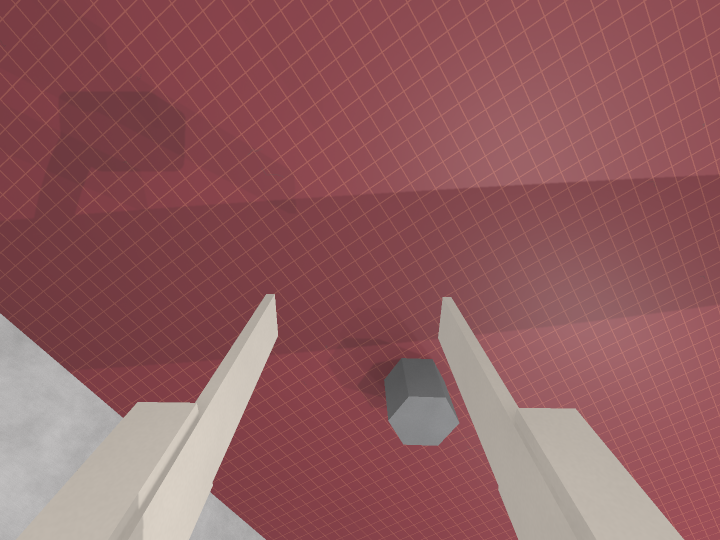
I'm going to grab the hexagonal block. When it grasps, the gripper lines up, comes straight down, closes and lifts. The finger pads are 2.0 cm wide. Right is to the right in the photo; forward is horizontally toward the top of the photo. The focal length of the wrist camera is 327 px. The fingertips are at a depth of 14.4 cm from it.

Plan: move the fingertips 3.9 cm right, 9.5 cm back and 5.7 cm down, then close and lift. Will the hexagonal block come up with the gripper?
Yes.

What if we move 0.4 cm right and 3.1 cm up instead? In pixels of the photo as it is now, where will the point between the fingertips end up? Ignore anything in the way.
[369, 357]

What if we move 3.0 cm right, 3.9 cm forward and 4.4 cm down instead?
[415, 209]

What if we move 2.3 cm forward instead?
[358, 267]

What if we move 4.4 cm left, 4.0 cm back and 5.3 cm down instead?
[289, 332]
